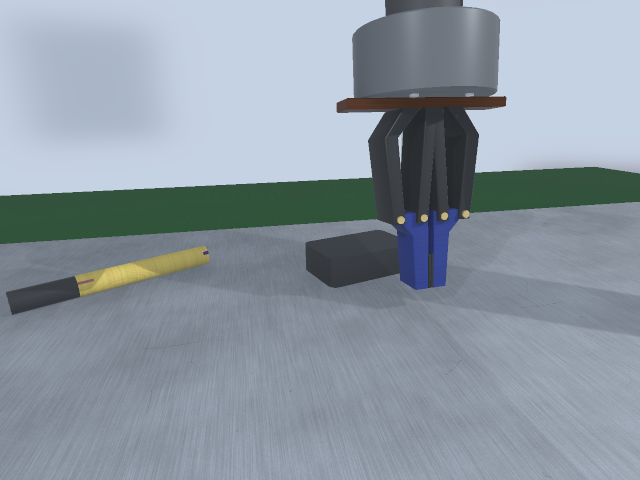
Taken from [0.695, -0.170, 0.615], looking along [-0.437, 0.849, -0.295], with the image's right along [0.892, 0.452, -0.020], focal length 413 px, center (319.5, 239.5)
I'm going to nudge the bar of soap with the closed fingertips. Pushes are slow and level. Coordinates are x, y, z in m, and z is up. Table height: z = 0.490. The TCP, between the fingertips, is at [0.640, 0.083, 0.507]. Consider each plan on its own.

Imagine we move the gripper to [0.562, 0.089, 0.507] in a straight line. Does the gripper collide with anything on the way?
Yes.

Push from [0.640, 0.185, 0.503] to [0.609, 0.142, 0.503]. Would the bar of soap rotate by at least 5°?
Yes

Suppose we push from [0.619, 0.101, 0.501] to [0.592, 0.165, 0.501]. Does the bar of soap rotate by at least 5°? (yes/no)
yes

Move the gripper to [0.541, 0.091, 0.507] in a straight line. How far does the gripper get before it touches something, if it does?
About 0.047 m

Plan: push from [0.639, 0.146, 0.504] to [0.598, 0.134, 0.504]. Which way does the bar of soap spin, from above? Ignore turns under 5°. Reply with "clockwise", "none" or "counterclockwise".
counterclockwise

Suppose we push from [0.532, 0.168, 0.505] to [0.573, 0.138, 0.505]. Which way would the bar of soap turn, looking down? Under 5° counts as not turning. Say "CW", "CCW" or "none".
CW

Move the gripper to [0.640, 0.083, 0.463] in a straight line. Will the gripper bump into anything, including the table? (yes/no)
yes

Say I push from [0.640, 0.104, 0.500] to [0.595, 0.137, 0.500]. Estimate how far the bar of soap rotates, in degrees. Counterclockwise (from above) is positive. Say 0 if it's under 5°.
22

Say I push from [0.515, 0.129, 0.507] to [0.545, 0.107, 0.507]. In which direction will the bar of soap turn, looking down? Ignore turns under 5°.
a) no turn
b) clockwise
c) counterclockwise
c

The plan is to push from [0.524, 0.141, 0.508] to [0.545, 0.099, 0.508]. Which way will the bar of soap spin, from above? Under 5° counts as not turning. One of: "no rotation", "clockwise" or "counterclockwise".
counterclockwise

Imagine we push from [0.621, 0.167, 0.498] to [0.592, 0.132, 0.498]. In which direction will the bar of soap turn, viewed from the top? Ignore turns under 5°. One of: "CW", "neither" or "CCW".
CW

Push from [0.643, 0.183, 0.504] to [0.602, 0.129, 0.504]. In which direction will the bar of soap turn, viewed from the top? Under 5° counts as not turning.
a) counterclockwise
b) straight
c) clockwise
c

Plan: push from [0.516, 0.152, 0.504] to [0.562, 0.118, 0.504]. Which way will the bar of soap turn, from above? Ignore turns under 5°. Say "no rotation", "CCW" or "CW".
CCW

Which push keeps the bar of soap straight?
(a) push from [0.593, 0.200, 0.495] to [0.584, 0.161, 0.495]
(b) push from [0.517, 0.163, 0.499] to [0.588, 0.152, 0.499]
(a)
